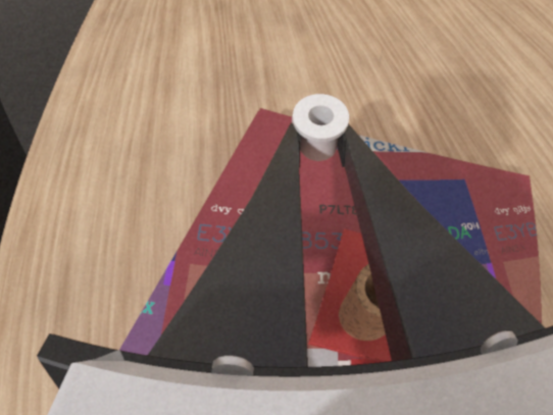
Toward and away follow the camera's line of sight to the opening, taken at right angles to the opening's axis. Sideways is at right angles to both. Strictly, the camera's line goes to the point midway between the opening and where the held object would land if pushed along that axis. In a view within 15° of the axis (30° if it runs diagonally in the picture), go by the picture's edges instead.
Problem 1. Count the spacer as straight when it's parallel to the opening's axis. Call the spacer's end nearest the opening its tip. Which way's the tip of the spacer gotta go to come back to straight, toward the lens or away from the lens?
Toward

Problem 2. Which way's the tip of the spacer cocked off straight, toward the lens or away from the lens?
Away

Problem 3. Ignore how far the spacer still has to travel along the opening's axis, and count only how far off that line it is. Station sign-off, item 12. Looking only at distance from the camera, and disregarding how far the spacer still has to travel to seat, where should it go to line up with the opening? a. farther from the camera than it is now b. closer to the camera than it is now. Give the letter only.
b

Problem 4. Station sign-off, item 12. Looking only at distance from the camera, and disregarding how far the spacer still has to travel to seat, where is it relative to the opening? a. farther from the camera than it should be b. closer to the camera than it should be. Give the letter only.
a

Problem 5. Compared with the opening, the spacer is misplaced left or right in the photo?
Left
